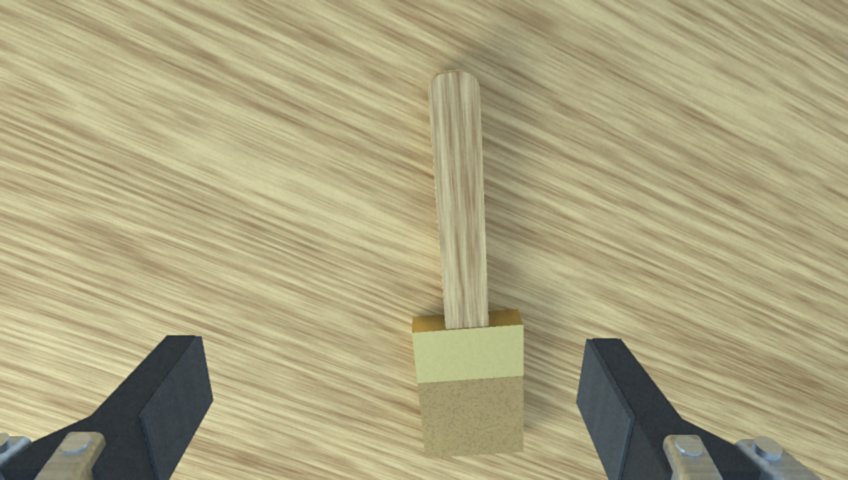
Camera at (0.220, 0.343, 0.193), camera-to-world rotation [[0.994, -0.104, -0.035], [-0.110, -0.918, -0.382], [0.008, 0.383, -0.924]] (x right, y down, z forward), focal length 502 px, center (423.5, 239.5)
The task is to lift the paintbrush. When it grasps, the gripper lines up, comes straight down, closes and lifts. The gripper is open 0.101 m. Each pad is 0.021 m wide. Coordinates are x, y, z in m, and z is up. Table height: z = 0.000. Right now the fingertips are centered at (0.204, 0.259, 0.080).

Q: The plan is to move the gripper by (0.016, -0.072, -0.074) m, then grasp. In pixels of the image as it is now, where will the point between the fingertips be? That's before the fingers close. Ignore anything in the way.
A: (458, 394)

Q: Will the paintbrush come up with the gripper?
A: Yes
